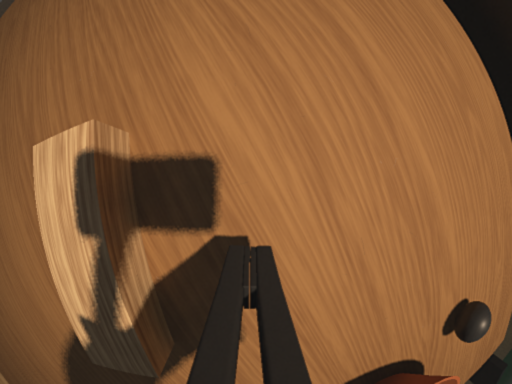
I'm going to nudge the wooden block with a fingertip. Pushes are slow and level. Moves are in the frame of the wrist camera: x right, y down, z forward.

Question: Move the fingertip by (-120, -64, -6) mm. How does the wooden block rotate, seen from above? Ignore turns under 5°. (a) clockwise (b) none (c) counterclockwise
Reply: c

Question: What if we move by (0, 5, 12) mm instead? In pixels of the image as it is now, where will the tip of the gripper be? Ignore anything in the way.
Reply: (250, 259)
